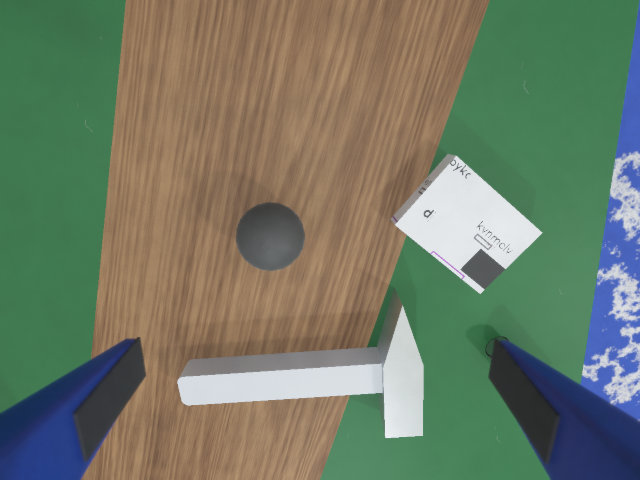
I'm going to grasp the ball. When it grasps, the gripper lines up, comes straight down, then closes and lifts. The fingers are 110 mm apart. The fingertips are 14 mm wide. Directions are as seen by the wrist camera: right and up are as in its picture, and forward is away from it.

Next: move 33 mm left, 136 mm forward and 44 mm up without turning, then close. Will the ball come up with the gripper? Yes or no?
Yes

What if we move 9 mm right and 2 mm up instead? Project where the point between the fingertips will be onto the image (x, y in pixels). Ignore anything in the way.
(346, 349)

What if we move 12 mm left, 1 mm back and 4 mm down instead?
(278, 371)

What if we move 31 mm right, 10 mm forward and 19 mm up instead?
(409, 293)

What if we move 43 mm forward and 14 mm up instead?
(318, 294)
